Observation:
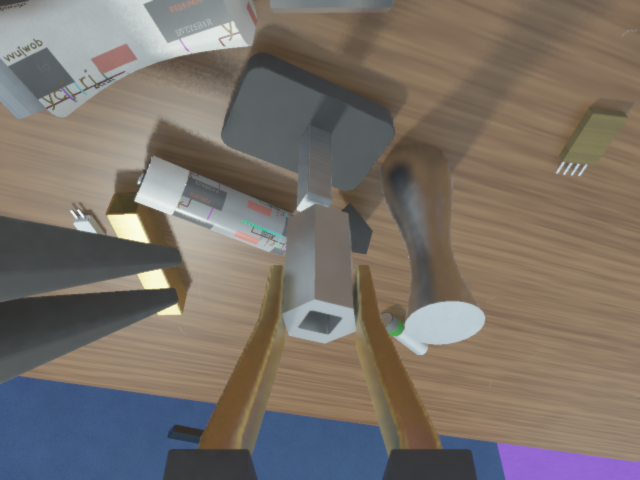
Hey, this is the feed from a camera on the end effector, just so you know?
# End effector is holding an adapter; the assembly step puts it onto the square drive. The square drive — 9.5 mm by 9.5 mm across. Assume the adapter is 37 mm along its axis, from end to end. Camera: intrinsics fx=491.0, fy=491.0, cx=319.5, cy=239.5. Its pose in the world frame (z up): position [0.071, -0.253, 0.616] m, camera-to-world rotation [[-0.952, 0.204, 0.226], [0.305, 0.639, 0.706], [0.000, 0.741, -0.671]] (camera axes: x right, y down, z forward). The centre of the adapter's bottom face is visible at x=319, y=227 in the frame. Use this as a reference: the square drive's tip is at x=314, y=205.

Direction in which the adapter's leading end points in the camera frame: [0.00, -0.74, 0.67]
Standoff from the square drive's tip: 9.5 mm
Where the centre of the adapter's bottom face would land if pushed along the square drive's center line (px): x=319, y=207
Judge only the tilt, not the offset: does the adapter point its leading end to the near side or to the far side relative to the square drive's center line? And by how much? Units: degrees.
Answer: 0 deg
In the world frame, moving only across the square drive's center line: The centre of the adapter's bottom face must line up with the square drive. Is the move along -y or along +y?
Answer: -y
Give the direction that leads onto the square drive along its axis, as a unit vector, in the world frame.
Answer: [0.00, 0.00, -1.00]
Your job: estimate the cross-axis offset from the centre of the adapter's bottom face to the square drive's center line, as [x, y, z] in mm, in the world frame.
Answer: [1.5, -1.5, 0.0]
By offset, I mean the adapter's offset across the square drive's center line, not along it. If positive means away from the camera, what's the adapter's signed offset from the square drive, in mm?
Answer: +1.0 mm
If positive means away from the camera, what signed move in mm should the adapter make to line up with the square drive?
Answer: -1.0 mm
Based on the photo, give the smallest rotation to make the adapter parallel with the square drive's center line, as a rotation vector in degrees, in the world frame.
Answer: [0, 0, 0]
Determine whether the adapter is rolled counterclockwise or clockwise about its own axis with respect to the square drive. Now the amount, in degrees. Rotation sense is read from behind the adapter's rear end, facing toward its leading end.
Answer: 4 deg counterclockwise
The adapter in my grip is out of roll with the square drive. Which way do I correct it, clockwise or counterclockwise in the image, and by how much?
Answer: Clockwise, by 4°.
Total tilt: 0 deg
